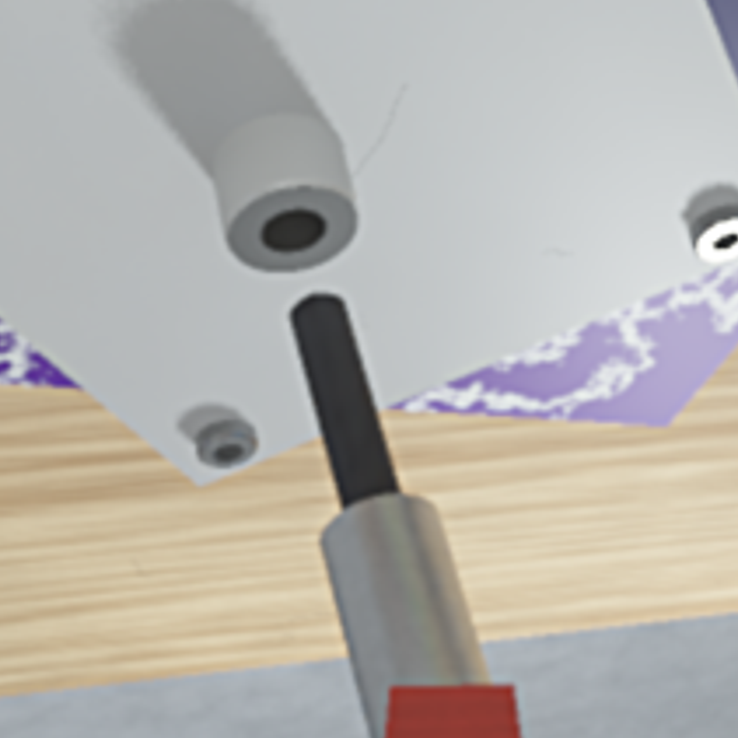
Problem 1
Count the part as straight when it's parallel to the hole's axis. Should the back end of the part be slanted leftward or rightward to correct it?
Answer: It should be slanted leftward.
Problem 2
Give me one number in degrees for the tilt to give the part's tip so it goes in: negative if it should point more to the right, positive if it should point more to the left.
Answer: -2.3°
